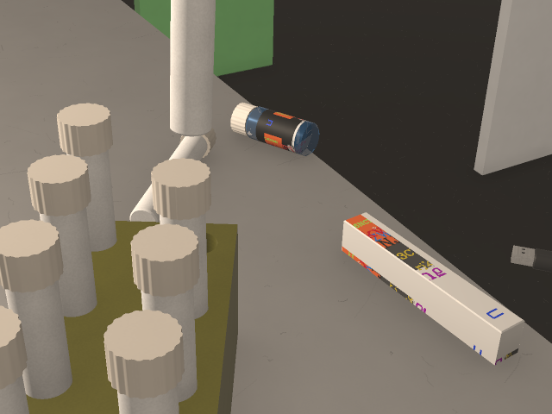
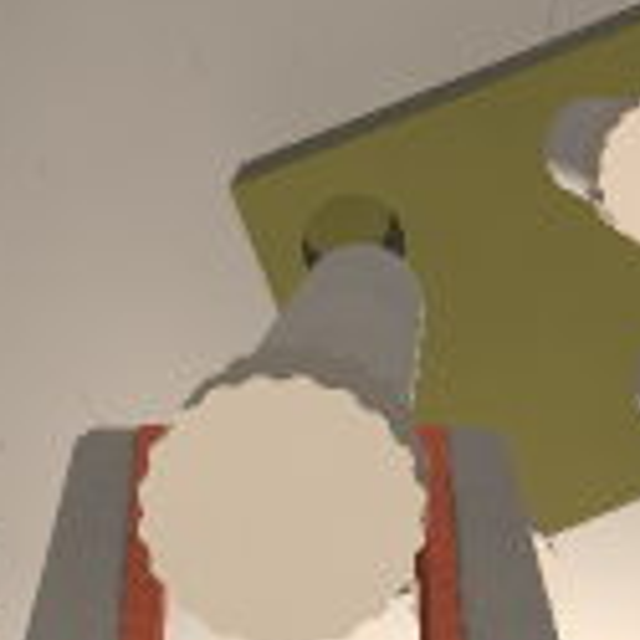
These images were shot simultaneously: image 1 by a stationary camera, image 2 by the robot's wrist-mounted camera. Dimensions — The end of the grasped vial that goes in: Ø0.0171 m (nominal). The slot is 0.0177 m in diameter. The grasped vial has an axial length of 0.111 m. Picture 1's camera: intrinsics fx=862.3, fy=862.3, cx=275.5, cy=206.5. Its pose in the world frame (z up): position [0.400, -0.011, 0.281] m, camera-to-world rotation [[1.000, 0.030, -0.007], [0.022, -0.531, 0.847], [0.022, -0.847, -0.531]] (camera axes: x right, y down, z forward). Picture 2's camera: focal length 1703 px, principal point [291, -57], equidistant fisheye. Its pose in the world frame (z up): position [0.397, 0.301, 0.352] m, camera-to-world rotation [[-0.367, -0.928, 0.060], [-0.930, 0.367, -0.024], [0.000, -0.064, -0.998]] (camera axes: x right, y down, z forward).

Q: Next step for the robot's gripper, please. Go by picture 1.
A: Tilt the grasped vial's back end 2.9 deg to the left and 4.6 deg nearer to the camera, pivoting on its leading end. Move the grasped vial 1.3 mm to the right and 1.6 mm nearer to the camera. Then guide it straight in.
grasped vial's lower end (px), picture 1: [190, 129]
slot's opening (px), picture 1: [197, 243]
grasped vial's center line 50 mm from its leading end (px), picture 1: [193, 8]
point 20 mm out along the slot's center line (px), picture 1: [196, 204]
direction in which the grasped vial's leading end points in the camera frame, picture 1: [-0.06, 0.89, 0.46]
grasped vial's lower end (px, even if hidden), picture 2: [362, 305]
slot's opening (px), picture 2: [353, 245]
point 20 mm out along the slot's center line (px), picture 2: [358, 260]
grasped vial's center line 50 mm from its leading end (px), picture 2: [337, 369]
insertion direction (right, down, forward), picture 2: [0.00, 0.06, 1.00]
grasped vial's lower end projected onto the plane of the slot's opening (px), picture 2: [348, 257]
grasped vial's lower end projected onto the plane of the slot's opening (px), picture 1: [194, 241]
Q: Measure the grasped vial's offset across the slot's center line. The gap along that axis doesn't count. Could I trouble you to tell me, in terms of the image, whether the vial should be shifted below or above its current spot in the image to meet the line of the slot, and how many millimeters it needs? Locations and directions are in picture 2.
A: Above, 1.9 mm
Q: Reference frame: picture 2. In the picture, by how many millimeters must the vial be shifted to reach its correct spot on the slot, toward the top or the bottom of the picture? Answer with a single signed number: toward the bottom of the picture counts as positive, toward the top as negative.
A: -1.9 mm
